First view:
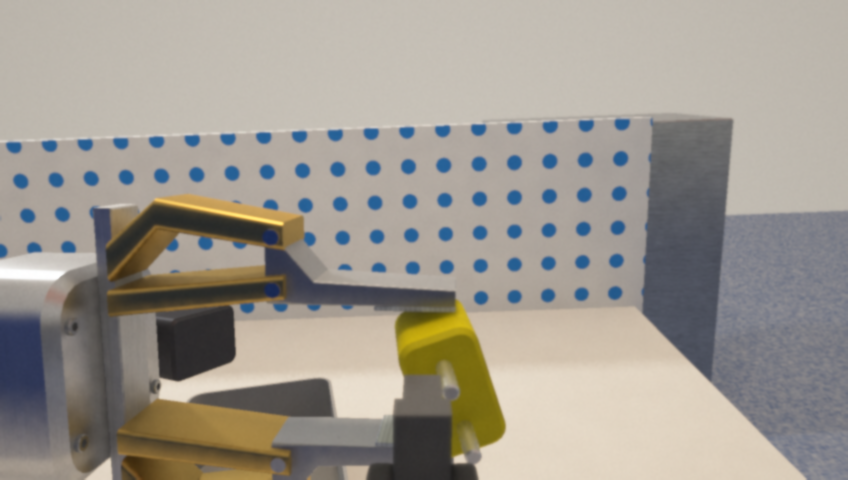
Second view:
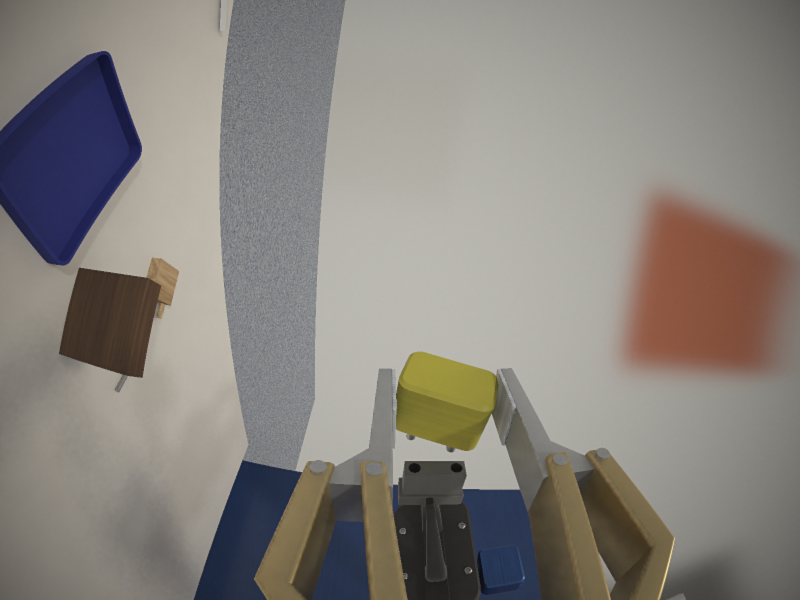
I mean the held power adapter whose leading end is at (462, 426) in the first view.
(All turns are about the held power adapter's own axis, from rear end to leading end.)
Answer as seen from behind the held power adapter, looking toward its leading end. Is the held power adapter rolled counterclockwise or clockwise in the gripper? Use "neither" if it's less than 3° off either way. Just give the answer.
clockwise

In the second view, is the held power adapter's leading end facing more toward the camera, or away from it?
away

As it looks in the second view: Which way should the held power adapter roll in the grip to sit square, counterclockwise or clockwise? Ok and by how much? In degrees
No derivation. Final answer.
19° counterclockwise

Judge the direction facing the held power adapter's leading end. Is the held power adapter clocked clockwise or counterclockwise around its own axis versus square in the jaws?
counterclockwise

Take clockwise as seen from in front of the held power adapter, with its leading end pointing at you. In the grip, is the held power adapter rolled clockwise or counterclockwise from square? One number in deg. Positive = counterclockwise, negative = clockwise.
19
